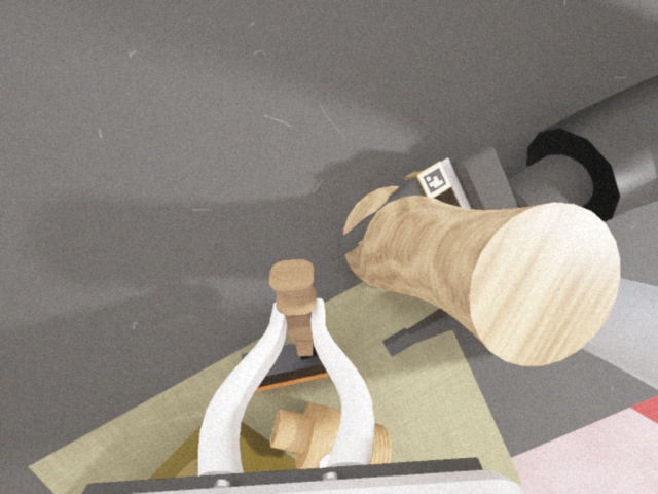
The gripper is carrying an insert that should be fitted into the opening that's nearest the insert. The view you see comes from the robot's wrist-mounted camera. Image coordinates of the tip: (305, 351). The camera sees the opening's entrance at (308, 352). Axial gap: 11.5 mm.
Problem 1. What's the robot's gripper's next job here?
Tilt the insert's rear end 3 deg toward the viewer, pivoting on its tip. Roll it 9 deg anticlockwise, as seen from its rear end. Shift the insert 1.6 mm to the right and 4.1 mm away from the viewer. Then push it straight in.
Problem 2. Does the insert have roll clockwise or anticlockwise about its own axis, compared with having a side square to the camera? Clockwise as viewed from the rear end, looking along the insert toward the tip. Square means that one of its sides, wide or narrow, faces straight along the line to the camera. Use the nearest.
clockwise
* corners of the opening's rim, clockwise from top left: (300, 348), (314, 345), (316, 356), (301, 359)
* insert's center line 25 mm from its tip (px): (302, 332)
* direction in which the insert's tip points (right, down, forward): [0.03, 0.73, 0.68]
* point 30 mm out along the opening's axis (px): (303, 332)
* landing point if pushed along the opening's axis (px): (307, 358)
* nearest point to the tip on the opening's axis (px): (306, 345)
